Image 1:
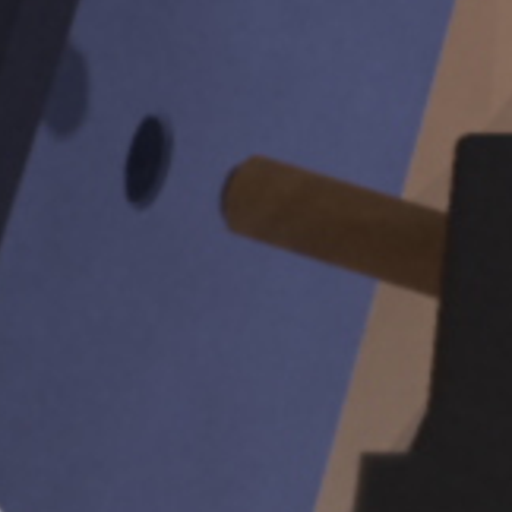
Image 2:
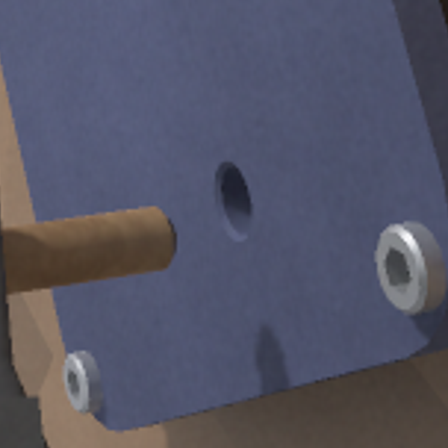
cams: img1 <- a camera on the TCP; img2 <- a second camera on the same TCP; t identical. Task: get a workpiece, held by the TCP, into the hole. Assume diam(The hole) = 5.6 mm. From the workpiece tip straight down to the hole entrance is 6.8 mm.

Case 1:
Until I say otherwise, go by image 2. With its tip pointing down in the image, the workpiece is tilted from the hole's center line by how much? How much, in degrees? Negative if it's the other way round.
+1.3
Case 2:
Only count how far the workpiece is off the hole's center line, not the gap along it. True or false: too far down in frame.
True
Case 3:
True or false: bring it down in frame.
False
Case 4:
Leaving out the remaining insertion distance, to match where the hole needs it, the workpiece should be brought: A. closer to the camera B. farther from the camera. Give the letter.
B
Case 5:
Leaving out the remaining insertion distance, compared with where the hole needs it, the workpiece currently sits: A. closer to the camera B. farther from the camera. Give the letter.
A
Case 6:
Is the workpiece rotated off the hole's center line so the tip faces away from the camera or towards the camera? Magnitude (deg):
away, 4.8 degrees
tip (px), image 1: [232, 189]
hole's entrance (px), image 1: [149, 160]
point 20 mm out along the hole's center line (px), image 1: [446, 222]
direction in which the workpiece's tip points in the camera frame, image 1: [-0.93, -0.25, 0.28]
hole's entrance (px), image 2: [232, 201]
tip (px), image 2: [166, 237]
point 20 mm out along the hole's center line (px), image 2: [1, 240]
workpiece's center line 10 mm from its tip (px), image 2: [53, 254]
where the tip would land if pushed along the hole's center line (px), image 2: [244, 223]
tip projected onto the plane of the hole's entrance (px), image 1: [131, 168]
